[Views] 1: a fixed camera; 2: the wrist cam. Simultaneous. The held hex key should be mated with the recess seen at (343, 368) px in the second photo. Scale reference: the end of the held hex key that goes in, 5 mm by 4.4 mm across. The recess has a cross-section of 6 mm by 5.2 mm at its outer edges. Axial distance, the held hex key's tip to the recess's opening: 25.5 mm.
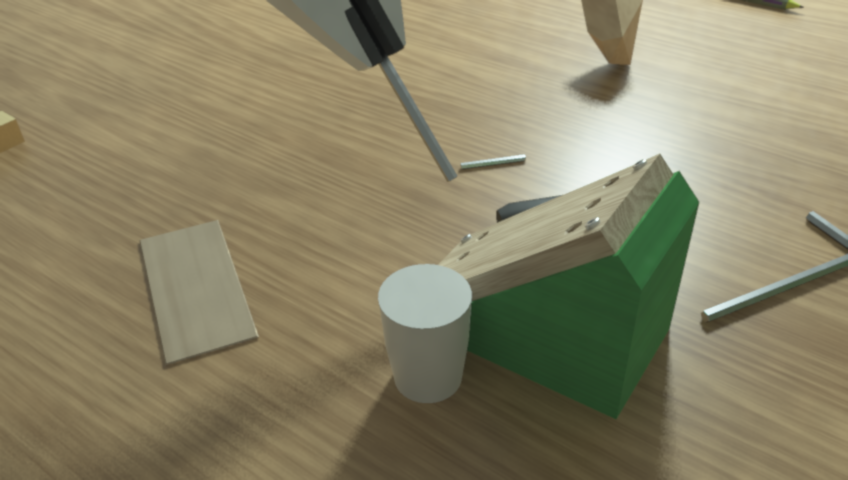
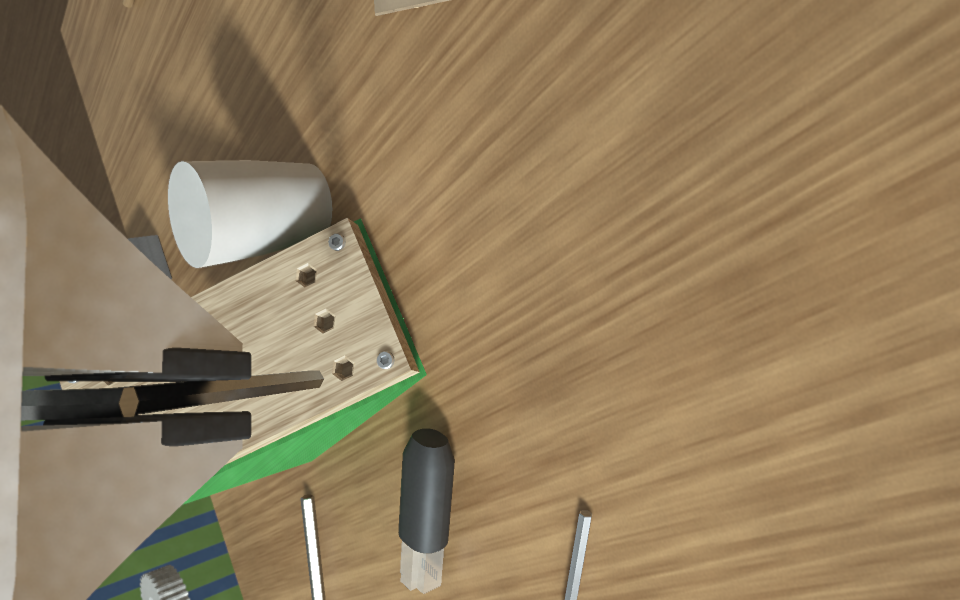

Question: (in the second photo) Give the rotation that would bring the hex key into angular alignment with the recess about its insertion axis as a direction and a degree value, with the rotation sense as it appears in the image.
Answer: anticlockwise 23 deg

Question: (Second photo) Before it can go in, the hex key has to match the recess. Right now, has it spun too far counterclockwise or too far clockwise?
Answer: clockwise

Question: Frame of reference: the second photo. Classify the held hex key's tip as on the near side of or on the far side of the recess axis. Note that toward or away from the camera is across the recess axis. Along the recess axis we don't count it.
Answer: Near side

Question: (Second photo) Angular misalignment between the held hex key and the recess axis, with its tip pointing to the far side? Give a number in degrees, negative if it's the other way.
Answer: 4

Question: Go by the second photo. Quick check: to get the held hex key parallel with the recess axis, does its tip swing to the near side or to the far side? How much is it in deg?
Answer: 4° to the near side

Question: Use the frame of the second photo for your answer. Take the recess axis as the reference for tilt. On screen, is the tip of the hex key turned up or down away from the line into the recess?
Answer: up

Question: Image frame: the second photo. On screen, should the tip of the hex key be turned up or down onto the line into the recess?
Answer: down

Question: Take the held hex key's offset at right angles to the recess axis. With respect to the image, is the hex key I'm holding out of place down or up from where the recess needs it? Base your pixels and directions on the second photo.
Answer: down

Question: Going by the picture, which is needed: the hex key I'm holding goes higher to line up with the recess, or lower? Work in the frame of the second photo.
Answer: higher

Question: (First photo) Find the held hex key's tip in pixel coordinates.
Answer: [452, 179]

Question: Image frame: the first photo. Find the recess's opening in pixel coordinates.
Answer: [482, 236]

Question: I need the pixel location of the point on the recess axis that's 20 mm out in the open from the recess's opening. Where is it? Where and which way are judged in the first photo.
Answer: [454, 196]

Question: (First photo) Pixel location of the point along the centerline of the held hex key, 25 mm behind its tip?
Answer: [421, 126]

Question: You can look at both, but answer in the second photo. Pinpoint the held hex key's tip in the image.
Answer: [315, 379]

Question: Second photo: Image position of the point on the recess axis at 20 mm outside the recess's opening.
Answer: [314, 362]

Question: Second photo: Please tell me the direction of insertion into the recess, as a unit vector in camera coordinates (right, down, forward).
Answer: [0.21, 0.16, 0.97]

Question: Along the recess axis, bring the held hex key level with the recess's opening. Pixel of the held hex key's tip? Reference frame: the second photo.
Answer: [351, 384]

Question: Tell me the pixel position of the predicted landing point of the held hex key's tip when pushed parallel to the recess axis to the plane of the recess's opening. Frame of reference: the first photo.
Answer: [487, 229]

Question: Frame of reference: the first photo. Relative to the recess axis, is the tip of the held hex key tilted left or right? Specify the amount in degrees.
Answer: 5° left

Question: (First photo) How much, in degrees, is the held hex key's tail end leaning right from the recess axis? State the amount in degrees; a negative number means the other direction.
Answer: 5
